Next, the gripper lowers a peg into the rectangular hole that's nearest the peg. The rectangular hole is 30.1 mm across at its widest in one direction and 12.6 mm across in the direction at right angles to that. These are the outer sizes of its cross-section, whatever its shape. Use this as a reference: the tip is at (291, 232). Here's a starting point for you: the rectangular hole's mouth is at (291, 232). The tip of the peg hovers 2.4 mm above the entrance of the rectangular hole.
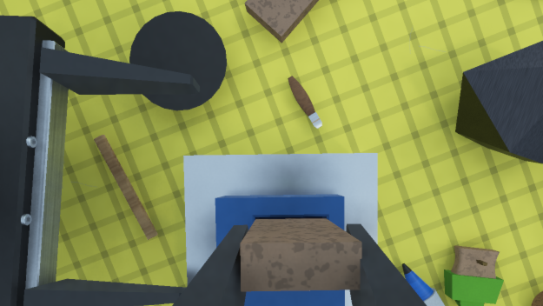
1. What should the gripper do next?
It's lined up and straight, so slide it straight in.
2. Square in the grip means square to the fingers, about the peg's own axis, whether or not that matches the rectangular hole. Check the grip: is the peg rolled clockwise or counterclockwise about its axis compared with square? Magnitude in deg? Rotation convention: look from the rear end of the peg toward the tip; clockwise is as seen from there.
0°
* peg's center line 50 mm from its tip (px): (297, 253)
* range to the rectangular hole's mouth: 16.5 cm
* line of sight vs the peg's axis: 7°
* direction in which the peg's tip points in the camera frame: [-0.03, -0.04, 1.00]
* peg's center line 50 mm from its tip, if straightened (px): (291, 256)
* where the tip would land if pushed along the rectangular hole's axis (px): (291, 232)
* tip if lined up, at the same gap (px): (291, 232)
